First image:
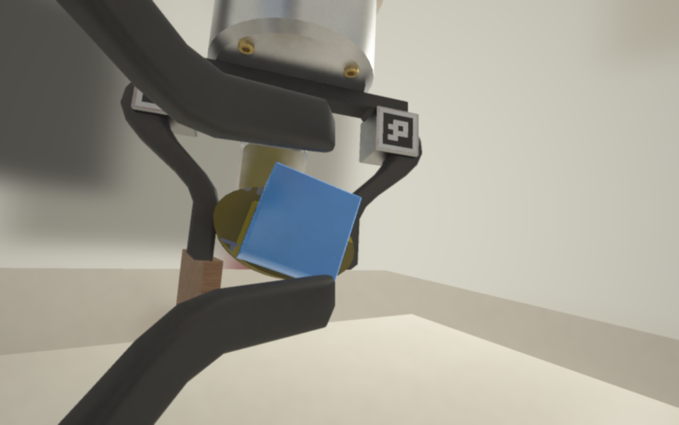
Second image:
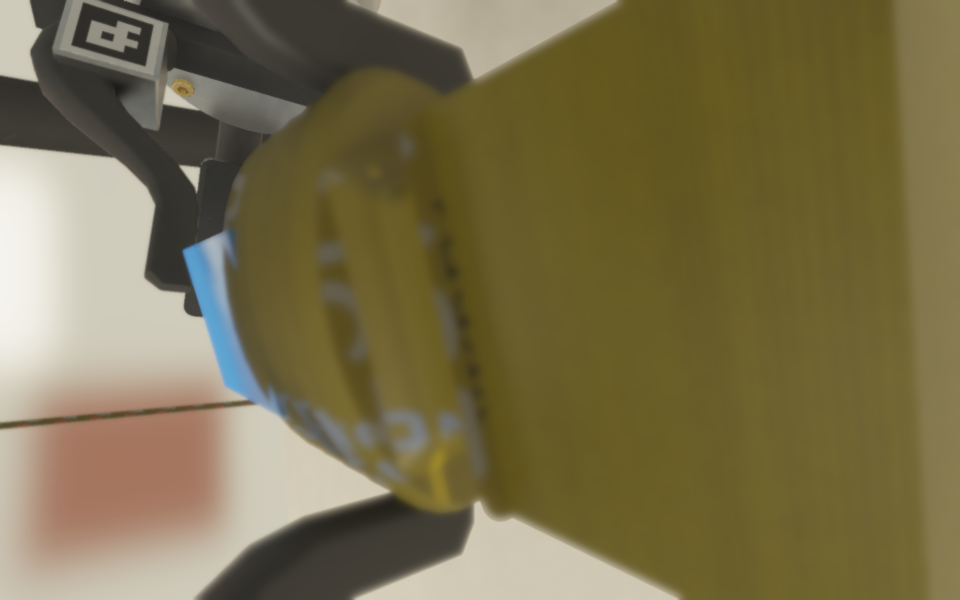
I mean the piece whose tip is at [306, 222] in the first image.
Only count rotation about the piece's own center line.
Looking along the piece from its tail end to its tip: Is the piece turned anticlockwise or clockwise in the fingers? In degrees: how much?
Anticlockwise, 15.4 degrees
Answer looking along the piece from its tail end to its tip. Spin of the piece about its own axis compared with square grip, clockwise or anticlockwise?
Anticlockwise
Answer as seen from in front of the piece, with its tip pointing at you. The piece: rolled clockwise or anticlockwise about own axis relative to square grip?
Clockwise
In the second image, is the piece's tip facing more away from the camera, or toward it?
Away
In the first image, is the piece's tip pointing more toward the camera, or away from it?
Toward
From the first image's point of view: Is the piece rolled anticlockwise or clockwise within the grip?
Clockwise
